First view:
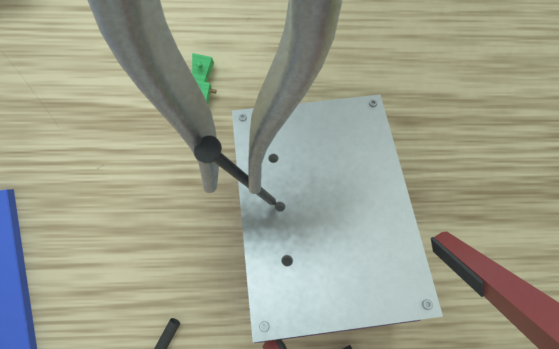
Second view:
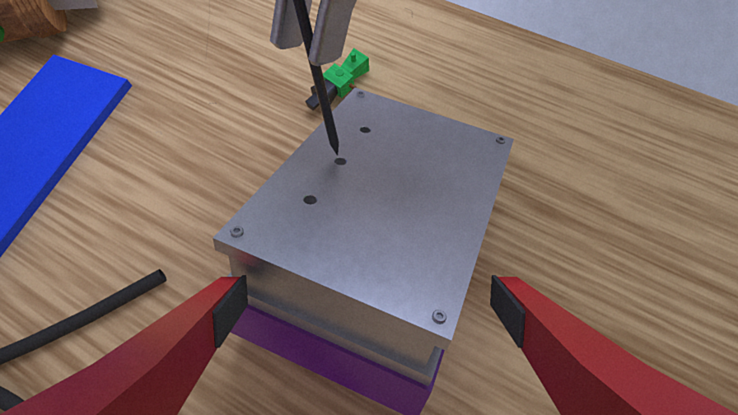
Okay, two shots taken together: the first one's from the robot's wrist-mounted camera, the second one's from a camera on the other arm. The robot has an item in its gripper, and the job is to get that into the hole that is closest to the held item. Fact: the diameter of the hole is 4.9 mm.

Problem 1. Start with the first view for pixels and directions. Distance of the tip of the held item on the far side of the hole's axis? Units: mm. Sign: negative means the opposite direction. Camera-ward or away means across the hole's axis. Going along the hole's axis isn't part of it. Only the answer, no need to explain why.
0.7
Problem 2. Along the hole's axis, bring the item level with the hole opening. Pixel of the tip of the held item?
x=275, y=205
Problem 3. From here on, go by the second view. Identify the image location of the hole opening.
x=340, y=160
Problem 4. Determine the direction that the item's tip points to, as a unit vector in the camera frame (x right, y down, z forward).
[0.16, 0.75, 0.65]
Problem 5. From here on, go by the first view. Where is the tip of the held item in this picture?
x=275, y=204
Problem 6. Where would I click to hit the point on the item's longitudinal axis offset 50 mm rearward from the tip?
x=236, y=172
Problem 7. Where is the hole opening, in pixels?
x=279, y=206
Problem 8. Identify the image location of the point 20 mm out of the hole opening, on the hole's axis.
x=280, y=192
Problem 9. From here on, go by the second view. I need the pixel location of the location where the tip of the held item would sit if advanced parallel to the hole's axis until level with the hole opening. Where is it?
x=337, y=158
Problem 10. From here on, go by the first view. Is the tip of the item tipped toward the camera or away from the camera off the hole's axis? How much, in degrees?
Away, 4.8°
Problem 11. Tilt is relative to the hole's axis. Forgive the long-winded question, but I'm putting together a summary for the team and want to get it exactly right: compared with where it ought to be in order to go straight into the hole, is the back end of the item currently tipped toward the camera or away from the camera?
Toward
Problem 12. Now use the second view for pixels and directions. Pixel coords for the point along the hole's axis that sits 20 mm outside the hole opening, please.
x=344, y=119
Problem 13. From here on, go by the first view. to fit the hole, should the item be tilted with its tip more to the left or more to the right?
left
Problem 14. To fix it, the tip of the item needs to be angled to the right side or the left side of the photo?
It needs to be angled to the left side.
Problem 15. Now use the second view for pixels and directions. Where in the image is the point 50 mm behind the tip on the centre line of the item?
x=306, y=32
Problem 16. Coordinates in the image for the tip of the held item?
x=337, y=155
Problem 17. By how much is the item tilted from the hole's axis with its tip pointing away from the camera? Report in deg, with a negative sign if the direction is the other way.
-3.7
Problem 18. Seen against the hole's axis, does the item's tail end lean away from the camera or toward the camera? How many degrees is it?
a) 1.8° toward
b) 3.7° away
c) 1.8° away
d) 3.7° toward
b
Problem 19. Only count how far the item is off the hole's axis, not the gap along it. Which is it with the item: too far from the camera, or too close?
Too far from the camera, 1.6 mm.
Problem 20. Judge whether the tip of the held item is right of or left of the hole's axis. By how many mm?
Left, 1.5 mm
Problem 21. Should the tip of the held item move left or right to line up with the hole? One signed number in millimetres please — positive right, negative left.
1.5
